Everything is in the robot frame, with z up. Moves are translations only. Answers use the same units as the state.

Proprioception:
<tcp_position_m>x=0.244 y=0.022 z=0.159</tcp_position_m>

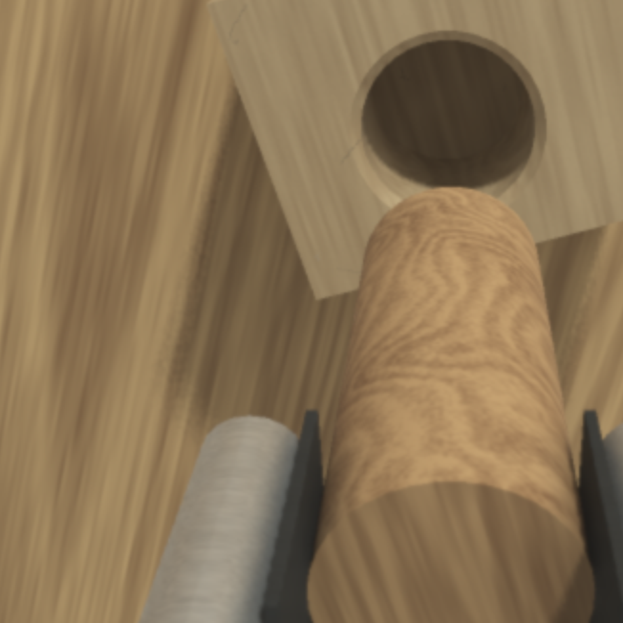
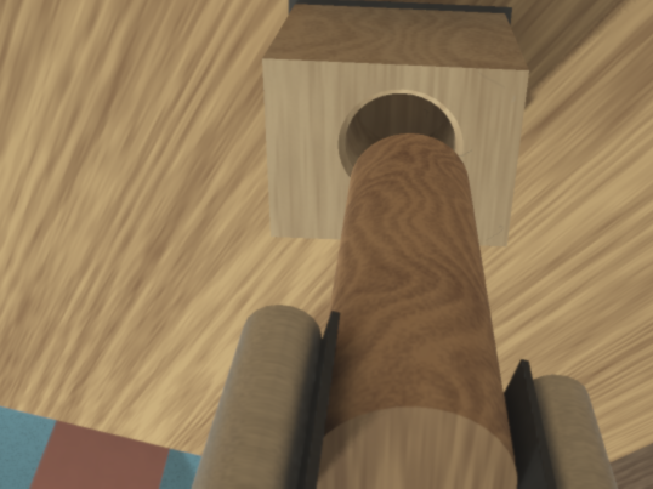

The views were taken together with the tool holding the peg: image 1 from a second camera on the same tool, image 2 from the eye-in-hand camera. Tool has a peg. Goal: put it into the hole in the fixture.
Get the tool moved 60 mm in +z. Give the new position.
x=0.244 y=0.022 z=0.219
